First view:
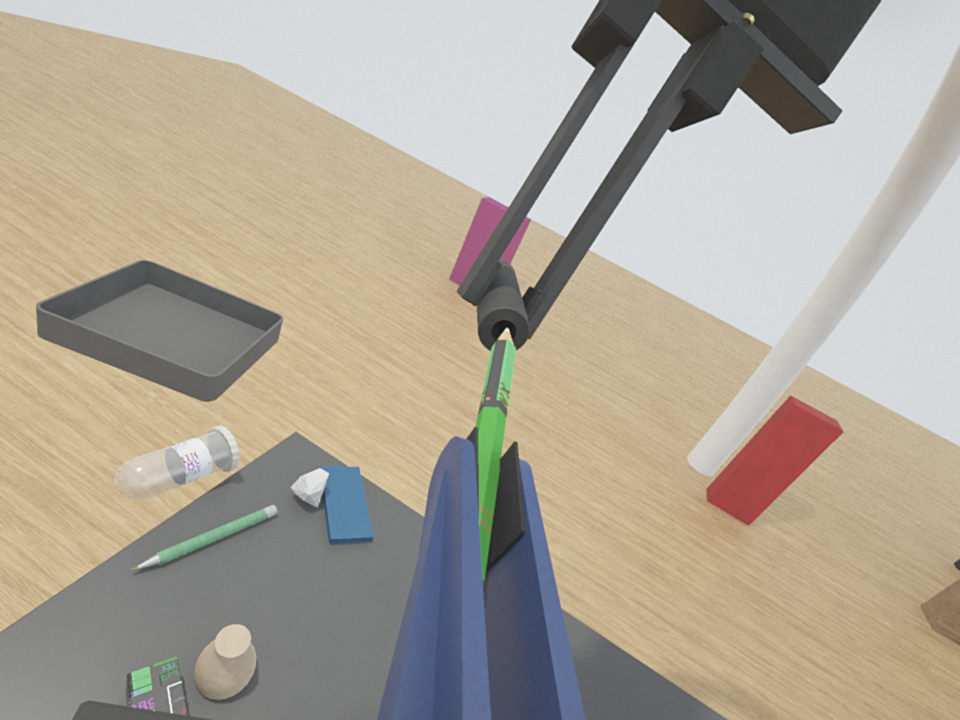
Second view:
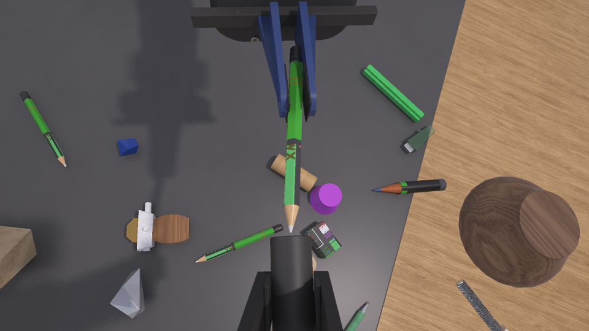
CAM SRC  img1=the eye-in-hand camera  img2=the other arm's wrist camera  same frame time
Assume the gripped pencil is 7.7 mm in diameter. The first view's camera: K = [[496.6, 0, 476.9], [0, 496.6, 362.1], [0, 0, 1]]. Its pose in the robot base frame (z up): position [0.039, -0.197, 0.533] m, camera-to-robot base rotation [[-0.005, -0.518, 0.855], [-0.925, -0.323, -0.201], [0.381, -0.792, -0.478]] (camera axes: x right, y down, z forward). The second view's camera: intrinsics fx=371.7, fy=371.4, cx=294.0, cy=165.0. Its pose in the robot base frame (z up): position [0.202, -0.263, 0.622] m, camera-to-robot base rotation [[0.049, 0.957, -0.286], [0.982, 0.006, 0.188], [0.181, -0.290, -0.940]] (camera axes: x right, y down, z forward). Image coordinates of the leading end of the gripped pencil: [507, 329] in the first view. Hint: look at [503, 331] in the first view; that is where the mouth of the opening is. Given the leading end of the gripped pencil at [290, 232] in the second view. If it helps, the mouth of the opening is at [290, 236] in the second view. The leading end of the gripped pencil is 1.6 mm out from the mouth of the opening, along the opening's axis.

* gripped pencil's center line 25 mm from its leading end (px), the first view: [499, 374]
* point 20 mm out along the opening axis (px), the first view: [508, 360]
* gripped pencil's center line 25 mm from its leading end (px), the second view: [292, 177]
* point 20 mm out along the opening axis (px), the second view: [288, 190]
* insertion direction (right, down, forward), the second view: [0.04, 0.97, -0.25]
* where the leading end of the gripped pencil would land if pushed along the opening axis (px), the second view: [290, 236]
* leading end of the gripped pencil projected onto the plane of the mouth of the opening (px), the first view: [506, 327]
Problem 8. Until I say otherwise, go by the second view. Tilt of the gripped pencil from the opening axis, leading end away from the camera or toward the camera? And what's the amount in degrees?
10 deg toward
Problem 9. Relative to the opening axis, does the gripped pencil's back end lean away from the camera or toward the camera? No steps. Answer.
away
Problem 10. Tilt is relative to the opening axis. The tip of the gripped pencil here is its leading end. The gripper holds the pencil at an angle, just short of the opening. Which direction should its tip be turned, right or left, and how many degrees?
Right, 4 degrees
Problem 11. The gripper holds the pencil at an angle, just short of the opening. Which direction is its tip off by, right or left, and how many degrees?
Left, 4 degrees
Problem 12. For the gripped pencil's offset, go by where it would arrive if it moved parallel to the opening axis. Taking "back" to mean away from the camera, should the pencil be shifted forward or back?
back
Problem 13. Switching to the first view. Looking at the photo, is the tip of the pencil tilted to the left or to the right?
To the right.
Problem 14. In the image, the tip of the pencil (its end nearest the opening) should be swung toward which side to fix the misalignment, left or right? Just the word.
left
